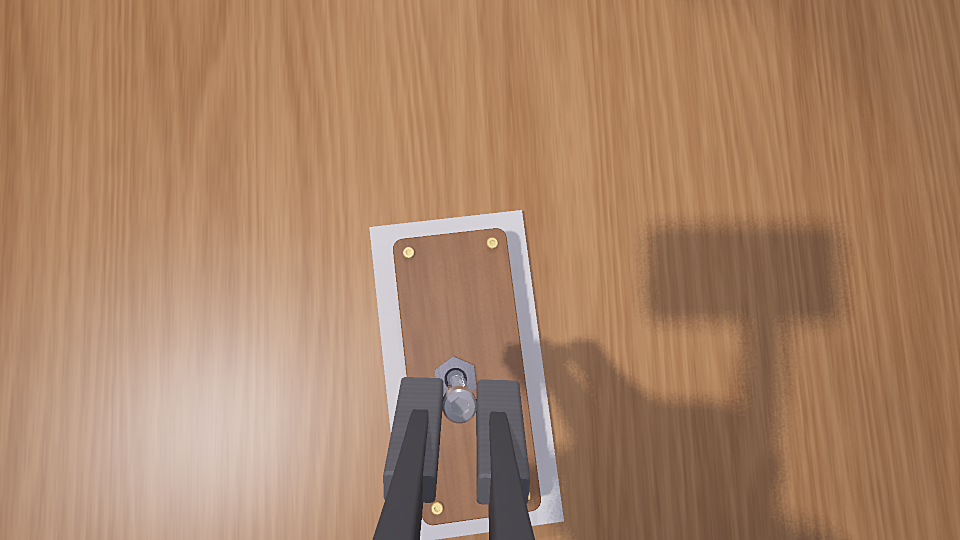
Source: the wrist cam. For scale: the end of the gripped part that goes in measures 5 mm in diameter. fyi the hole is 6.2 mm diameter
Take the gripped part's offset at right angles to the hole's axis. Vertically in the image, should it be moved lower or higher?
Lower
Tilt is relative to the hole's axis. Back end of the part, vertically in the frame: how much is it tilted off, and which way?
9.6°, down
